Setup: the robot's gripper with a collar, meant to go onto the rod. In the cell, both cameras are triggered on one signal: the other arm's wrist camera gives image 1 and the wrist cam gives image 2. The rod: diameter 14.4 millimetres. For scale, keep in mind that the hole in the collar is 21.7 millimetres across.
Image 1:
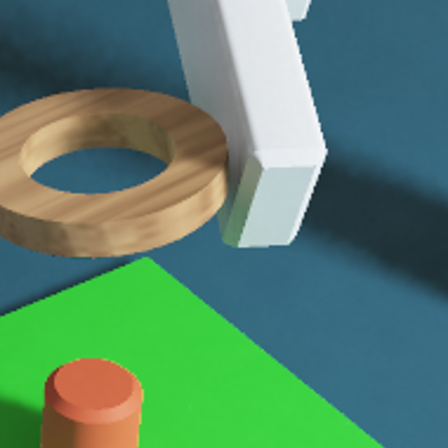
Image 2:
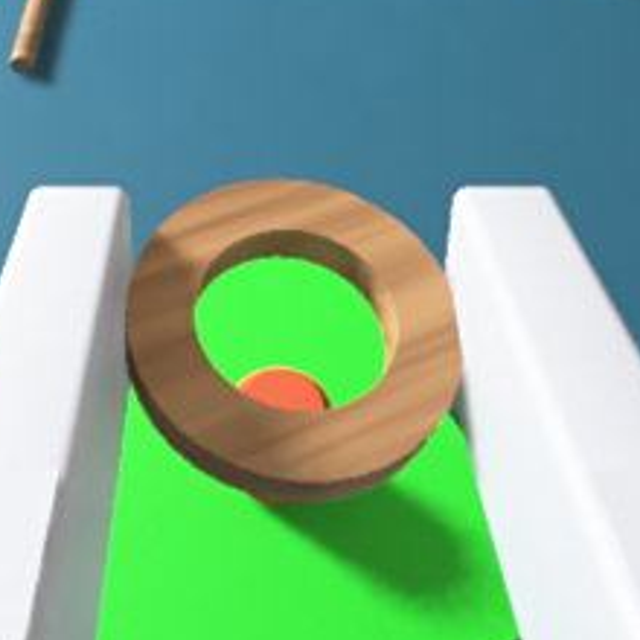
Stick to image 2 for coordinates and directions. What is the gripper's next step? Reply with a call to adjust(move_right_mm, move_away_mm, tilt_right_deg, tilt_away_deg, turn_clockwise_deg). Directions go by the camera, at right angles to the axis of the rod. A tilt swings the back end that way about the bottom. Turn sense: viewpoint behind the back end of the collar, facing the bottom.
adjust(-0.3, 8.1, -7, 3, 0)
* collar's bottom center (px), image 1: (100, 187)
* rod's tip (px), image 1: (94, 383)
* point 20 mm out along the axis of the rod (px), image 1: (103, 274)
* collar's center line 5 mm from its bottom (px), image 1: (97, 156)
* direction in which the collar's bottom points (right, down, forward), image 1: [0.10, 0.83, 0.55]
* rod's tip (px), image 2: (280, 408)
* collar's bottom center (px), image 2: (288, 341)
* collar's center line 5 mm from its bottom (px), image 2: (295, 317)
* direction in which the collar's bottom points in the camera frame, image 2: [-0.12, 0.64, 0.76]
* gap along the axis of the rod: 29.3 mm
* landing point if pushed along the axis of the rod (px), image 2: (279, 465)
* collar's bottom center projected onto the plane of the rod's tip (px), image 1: (87, 347)

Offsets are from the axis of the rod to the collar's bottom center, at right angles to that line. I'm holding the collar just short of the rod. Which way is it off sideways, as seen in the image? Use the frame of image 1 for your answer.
Left.

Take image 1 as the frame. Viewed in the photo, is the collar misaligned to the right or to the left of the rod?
Left
